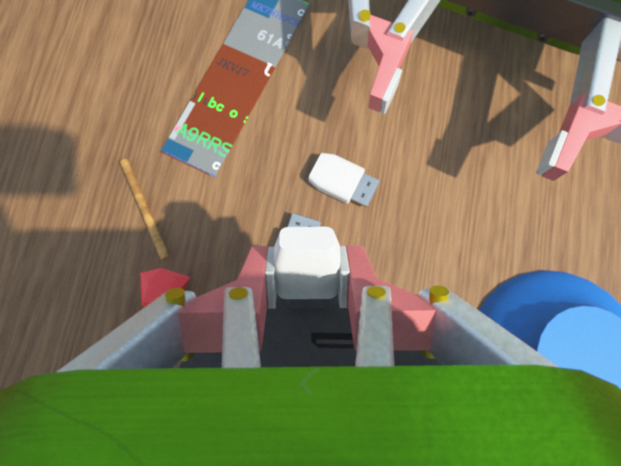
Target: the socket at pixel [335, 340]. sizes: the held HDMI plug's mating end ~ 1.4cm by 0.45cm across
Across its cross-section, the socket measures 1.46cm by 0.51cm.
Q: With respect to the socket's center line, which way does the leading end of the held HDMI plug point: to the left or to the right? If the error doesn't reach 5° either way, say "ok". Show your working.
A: Leading end at (307, 302)
30 mm back along its center line: (307, 240)
If it were straight, that would be at (307, 240)
The difference has a component of 0.0 px to the right
At about 3.76 px/mm, that's 0.0 / 3.76 = 0.0 mm
Its rear end leans asin(0.0 / 30) = 0° that way
Answer: ok
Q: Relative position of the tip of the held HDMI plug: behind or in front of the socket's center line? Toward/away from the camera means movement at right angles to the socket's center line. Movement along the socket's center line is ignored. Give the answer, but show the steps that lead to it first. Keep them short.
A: Leading end at (307, 302), socket at (335, 340)
Gap along the axis ≈ 1.3 mm
Pushed straight in, it lands at (307, 305)
Its miss has a component of 34.2 px away from the viewer
Scale that way ≈ 2.85 px/mm
Offset = 34.2 / 2.85 = 12.0 mm
Answer: behind
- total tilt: 0°
